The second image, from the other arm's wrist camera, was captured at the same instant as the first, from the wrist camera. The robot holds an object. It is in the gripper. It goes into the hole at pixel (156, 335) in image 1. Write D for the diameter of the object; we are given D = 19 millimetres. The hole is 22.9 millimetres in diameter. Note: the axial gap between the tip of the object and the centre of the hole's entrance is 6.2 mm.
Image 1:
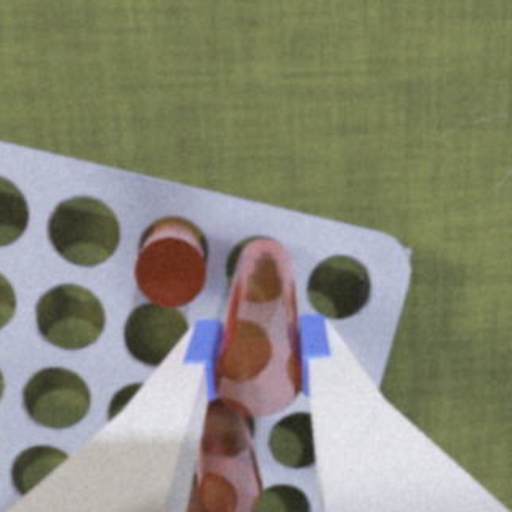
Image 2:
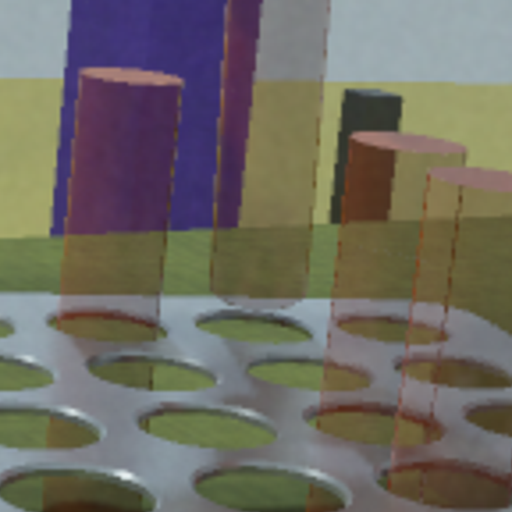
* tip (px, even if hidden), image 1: (265, 266)
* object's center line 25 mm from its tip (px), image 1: (263, 289)
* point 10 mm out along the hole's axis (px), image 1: (155, 342)
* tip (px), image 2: (257, 292)
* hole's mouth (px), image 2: (153, 370)
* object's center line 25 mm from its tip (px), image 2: (266, 172)
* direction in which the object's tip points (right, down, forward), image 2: [-0.06, 0.93, 0.35]
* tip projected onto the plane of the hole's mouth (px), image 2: (254, 322)
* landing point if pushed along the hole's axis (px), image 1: (263, 264)
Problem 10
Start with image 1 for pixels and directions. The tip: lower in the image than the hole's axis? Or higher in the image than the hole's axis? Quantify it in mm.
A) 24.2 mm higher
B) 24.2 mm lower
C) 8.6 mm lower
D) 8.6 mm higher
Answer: A
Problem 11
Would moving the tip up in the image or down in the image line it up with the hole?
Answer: down
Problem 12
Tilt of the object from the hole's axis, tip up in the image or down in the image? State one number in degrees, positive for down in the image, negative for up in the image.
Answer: -8
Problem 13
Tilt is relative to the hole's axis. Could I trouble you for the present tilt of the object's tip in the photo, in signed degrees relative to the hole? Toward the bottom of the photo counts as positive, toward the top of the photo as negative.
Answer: -8°
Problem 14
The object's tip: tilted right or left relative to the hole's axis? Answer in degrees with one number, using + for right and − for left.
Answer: 8
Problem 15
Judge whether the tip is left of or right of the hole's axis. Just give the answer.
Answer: right
